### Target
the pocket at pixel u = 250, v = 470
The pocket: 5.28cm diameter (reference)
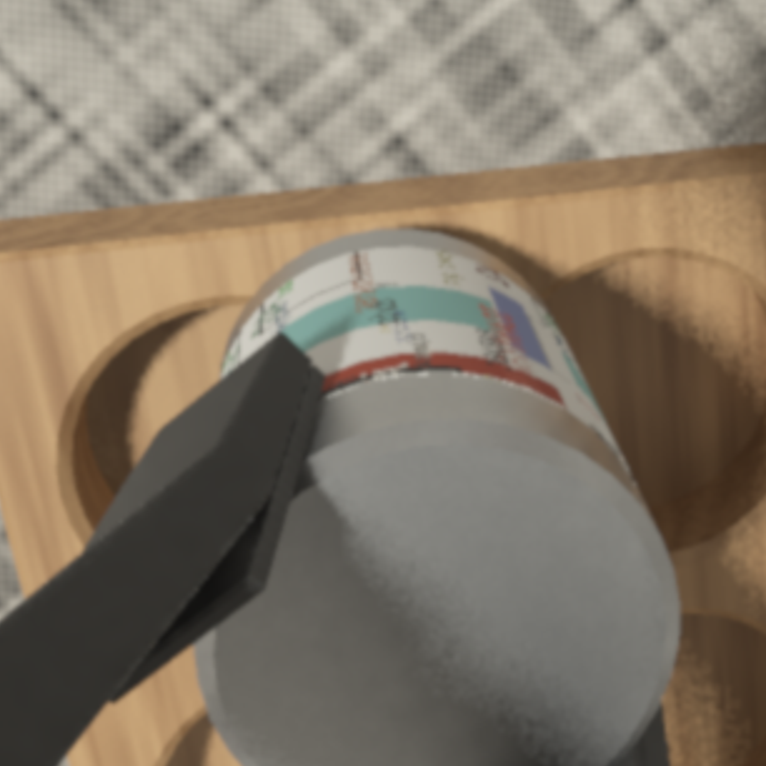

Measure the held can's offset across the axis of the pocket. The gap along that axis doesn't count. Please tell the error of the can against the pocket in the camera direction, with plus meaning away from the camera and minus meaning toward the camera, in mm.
-17 mm
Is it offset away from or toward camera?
Toward
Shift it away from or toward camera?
Away
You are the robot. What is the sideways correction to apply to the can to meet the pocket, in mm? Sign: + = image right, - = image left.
-23 mm
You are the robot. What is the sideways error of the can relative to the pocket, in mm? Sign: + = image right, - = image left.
+23 mm
